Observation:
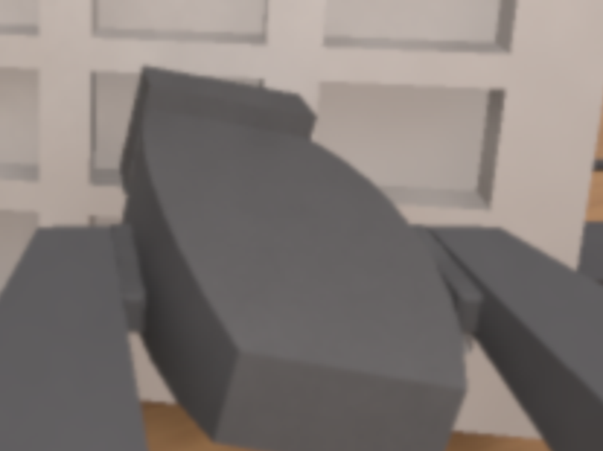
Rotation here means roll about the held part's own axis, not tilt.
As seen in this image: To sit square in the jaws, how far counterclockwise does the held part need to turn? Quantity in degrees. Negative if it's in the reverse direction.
11
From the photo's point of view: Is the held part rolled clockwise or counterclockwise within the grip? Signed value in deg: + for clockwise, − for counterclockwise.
11
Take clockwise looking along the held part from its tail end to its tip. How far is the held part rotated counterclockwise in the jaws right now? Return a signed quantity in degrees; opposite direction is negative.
-11
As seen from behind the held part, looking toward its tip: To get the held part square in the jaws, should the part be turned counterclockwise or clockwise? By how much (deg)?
11° counterclockwise
